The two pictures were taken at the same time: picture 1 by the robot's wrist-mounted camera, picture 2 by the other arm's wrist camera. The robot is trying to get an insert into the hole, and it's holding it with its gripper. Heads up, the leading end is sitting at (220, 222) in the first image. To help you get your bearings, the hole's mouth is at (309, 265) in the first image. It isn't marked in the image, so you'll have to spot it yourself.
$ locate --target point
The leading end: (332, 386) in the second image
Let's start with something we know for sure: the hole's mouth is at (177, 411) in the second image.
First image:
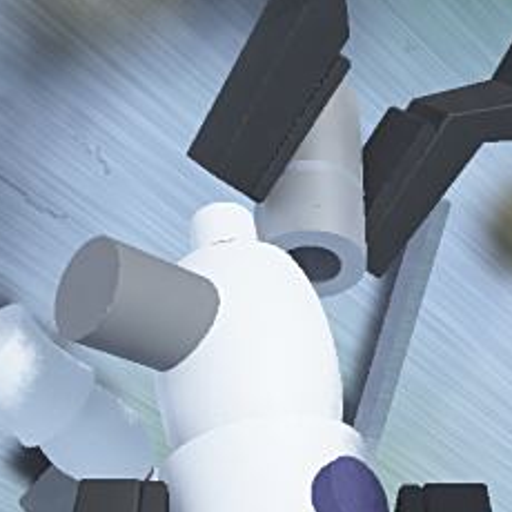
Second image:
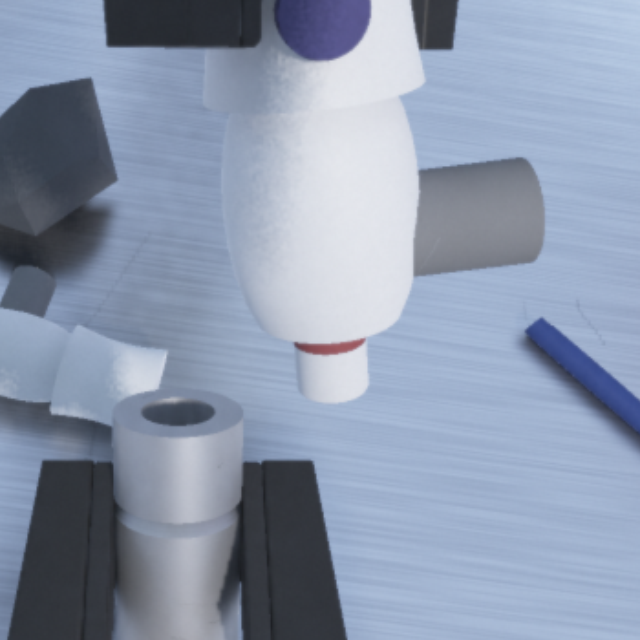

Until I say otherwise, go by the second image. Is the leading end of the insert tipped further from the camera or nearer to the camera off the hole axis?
further
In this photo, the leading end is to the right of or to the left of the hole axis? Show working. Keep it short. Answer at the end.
Leading end at (332, 386), hole at (177, 411)
Gap along the axis ≈ 3.4 mm
Pushed straight in, it lands at (331, 418)
Its miss has a component of 153.4 px to the right
Scale that way ≈ 9.85 px/mm
Offset = 153.4 / 9.85 = 15.6 mm
=> right
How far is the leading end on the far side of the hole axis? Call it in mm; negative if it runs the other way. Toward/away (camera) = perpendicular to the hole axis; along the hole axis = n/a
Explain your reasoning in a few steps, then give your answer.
The second image: leading end at (332, 386), hole at (177, 411)
The first image: leading end at (220, 222), hole at (309, 265)
Let g be the gap along the axis, d the offset away from the second image's camera, and s the offset to the right in the second image
s ≈ 15.6 mm
In the second image it looks 2.5 mm out along the axis: 0.93 g + 0.37 d - 0.03 s = 2.5
In the first image it looks -9.5 mm across the axis (right is positive): -0.77 d - 0.64 s = -9.5
Solving: g = 3.4 mm, d = -0.6 mm
=> -0.6
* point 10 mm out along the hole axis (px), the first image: (309, 336)
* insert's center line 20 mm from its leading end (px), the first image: (247, 380)
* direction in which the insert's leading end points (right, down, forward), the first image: [-0.17, -0.79, 0.59]
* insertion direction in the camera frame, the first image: [0.01, -0.80, 0.60]
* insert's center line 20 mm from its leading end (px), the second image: (318, 193)
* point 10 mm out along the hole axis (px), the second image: (178, 317)
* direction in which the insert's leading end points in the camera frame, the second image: [0.13, 0.92, 0.37]
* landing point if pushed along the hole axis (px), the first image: (222, 198)
